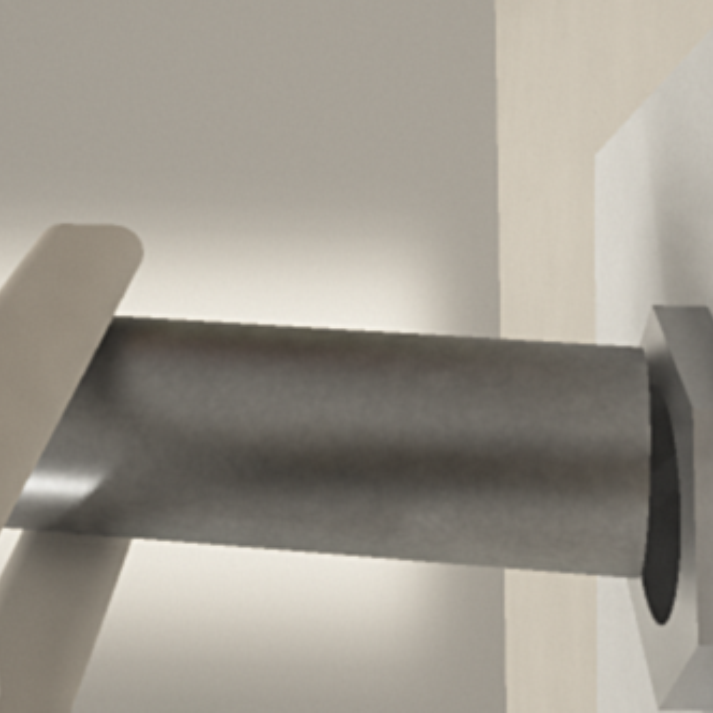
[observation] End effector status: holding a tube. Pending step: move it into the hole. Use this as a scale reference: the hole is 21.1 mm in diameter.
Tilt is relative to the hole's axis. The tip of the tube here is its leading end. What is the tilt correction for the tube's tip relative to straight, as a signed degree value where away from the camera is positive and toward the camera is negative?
+6°
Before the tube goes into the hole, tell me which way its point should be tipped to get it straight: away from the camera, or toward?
Away
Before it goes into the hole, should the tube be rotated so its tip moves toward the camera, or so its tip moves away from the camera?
It should be rotated so its tip moves away from the camera.
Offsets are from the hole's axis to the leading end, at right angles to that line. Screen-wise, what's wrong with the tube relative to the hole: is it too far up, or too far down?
It's too far up on the screen.
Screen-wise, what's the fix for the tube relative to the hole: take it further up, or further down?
Take it further down on the screen.
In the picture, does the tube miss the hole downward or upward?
It misses upward in the picture.
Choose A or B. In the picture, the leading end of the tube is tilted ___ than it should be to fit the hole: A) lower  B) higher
A
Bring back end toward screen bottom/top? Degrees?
Toward screen bottom, 3°
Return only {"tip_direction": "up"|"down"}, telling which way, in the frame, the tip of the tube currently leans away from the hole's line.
{"tip_direction": "down"}
